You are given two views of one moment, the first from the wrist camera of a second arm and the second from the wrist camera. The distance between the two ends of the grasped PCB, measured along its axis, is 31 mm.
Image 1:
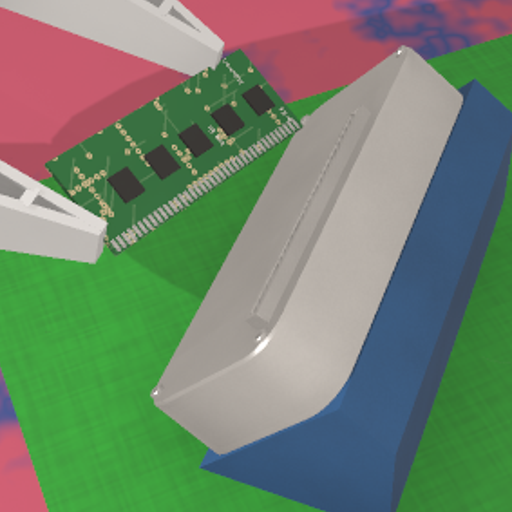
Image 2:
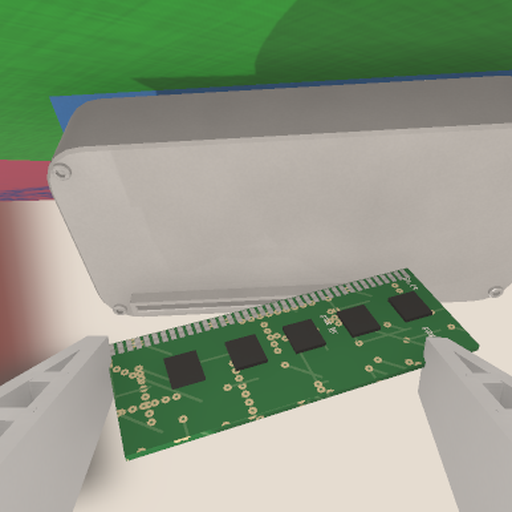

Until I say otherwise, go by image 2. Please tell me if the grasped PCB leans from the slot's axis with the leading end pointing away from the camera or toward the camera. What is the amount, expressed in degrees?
away, 8 degrees

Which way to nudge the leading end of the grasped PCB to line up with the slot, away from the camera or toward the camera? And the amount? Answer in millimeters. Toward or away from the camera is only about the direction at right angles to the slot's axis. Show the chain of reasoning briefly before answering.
Image 2: leading end at (267, 305), slot at (268, 302)
Image 1: leading end at (216, 186), slot at (307, 203)
Let g be the gap along the axis, d the offset away from image 2's camera, and s the offset to the right in image 2
s ≈ -0.1 mm
In image 2 it looks 0.7 mm out along the axis: 0.75 g + 0.66 d = 0.7
In image 1 it looks 22.8 mm out along the axis: 0.96 g - 0.21 d + 0.17 s = 22.8
Solving: g = 19.2 mm, d = -20.8 mm
Answer: away, 20.8 mm

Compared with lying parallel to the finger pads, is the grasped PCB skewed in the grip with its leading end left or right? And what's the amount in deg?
left, 20 degrees

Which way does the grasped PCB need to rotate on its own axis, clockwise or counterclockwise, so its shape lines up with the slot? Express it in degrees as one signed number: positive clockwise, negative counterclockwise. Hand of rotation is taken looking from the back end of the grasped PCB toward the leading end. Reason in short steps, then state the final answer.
Across its leading end, its midline runs from (113, 345) to (400, 271)
Matched to the slot, that would run from (115, 352) to (401, 264)
So it's rolled about 4° clockwise
Answer: -4
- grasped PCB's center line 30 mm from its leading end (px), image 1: (151, 105)
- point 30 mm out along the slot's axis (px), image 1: (226, 133)
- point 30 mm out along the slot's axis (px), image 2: (269, 387)
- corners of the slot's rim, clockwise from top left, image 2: (140, 306), (396, 294), (395, 299), (142, 311)
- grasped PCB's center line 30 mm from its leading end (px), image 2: (316, 394)
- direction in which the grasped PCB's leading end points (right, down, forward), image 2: [-0.35, -0.62, 0.70]
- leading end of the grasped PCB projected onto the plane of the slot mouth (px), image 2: (266, 252)
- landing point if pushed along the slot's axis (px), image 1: (266, 228)

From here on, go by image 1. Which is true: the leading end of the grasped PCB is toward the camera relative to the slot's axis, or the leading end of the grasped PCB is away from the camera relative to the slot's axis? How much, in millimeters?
away, 16.4 mm

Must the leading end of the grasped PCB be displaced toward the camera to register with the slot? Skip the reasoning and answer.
yes
